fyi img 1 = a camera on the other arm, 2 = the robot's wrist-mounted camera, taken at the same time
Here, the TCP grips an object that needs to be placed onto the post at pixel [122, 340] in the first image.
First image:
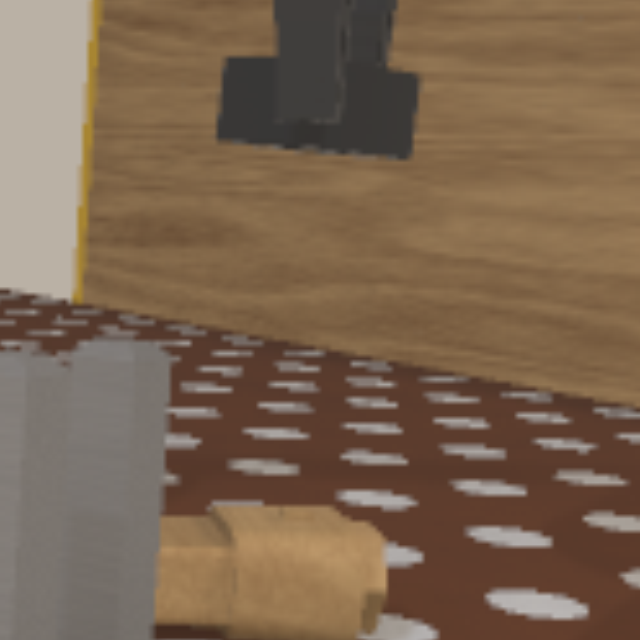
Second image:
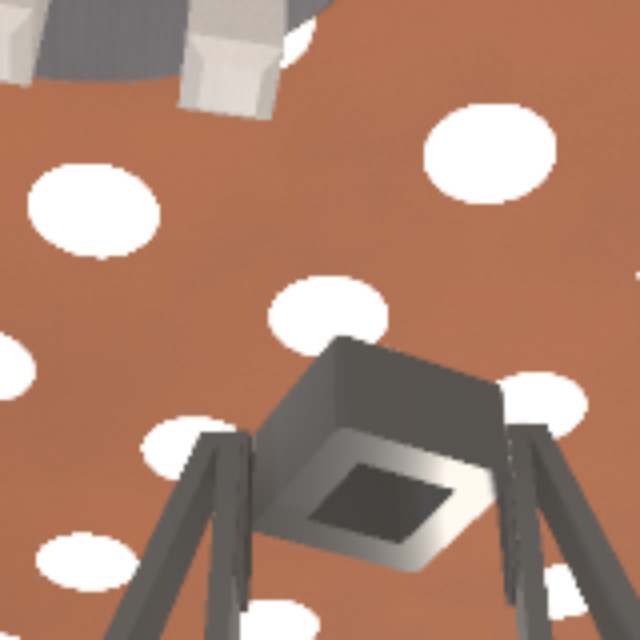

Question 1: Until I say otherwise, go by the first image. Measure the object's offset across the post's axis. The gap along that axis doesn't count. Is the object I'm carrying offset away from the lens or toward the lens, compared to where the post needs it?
It's offset away from the lens.
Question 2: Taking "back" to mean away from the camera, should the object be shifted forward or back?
forward
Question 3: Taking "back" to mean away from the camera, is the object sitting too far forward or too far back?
too far back
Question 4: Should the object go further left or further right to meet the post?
left
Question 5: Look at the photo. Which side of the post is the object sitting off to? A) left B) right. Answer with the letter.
B
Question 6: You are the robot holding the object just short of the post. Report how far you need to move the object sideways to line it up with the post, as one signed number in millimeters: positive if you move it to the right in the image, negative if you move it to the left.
-21 mm
